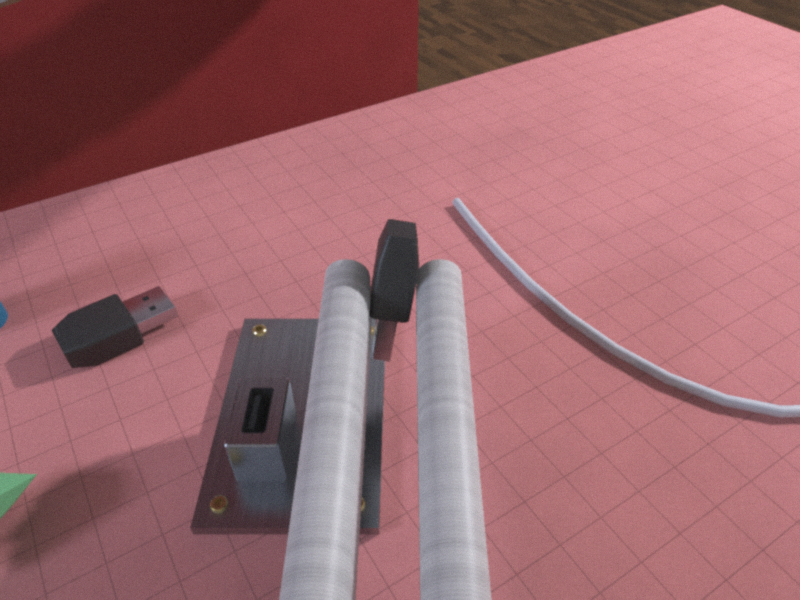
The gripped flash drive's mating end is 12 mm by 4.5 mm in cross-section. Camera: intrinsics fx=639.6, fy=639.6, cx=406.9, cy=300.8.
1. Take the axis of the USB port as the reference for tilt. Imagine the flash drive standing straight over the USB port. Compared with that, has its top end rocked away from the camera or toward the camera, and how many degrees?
Away from the camera, 16.2 degrees.
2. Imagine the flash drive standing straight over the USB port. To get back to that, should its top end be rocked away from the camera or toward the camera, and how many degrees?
Toward the camera, 16.2 degrees.
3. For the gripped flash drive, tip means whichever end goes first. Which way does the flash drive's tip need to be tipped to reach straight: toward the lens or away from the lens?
Away from the lens, by 16.2°.
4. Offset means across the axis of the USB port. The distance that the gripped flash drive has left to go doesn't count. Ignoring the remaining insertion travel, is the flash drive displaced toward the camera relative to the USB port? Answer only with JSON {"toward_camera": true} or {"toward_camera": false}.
{"toward_camera": false}
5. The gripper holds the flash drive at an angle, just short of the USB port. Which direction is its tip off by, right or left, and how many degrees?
Left, 13.1 degrees
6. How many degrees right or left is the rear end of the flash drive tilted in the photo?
13.1° right.
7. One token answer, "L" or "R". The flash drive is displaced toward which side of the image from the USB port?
R
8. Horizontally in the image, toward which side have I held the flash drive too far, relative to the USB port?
The right.
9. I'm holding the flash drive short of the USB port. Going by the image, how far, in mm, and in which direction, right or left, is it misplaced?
31 mm, right
